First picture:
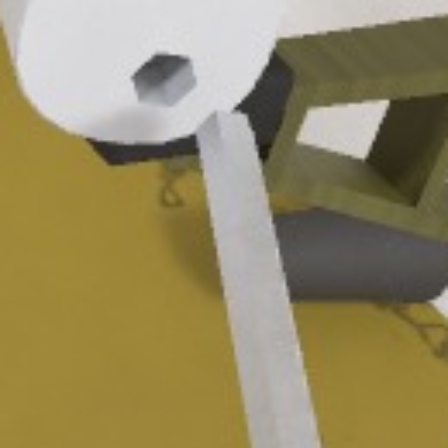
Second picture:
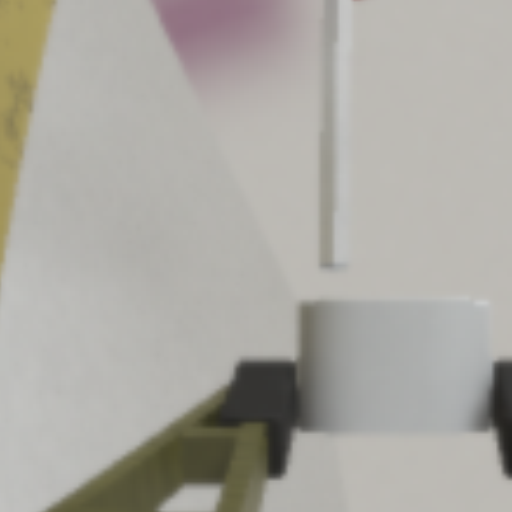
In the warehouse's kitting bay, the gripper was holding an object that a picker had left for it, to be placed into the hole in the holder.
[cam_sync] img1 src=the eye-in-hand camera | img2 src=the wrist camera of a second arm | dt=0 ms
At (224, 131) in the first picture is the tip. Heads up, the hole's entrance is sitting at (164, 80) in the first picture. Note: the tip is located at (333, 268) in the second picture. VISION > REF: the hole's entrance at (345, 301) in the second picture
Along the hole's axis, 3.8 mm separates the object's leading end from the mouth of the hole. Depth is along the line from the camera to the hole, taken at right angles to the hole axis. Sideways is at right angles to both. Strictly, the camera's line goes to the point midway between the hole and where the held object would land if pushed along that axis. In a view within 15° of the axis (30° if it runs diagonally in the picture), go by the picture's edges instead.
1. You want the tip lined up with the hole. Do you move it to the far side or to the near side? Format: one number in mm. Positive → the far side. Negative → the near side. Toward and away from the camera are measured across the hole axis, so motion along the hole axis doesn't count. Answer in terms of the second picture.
4.0
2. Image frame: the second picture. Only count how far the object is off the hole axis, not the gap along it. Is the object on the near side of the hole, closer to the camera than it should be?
Yes
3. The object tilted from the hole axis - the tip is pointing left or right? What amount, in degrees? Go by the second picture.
left, 0.1 degrees
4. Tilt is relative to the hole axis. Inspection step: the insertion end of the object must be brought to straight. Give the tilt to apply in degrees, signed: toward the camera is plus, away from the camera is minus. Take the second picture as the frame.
-7.3°
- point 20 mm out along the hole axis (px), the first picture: (229, 252)
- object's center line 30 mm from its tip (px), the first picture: (279, 411)
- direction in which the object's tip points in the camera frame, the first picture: [0.02, -0.58, 0.82]
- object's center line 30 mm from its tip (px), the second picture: (336, 40)
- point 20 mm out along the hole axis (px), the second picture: (346, 143)
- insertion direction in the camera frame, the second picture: [0.00, 0.98, -0.20]
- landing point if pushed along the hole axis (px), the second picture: (333, 299)
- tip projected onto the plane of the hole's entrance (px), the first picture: (212, 100)
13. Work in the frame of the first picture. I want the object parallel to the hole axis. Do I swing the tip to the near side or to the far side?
near side
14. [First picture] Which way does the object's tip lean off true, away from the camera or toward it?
Away
